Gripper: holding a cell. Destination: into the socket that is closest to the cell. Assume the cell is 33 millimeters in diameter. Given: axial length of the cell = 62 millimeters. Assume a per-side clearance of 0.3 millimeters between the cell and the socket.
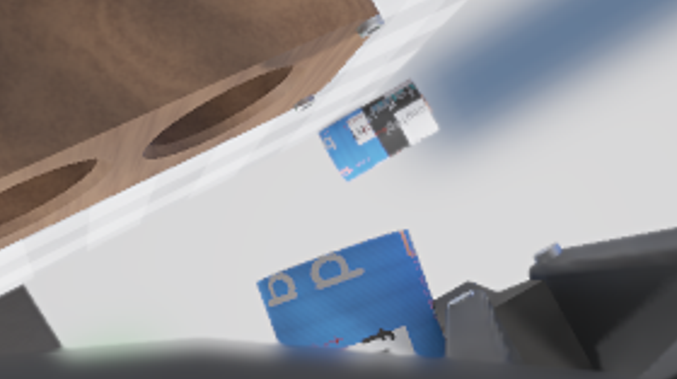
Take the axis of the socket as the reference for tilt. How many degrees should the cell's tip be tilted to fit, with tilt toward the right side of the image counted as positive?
-11°

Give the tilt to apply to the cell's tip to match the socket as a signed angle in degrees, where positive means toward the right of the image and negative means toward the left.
-11°

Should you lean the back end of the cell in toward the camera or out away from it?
away

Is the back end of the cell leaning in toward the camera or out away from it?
toward

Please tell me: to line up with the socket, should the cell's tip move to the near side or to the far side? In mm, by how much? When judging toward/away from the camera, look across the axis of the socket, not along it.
Hard to tell from this view: somewhere between 2.0 mm to the far side and 13.0 mm to the far side. A closer look or another angle would help.

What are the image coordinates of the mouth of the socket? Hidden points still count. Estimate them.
(226, 113)

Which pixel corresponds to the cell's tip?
(332, 254)

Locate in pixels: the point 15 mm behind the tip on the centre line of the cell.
(357, 323)

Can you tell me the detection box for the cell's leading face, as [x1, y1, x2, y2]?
[255, 227, 408, 281]

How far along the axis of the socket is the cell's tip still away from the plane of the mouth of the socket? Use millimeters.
35.7 mm

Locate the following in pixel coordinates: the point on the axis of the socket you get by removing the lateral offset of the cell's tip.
(315, 264)

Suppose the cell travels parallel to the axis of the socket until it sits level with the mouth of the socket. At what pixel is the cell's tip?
(242, 100)

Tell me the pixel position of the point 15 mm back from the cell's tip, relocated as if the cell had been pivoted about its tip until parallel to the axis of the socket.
(369, 317)

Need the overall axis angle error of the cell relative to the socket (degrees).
11
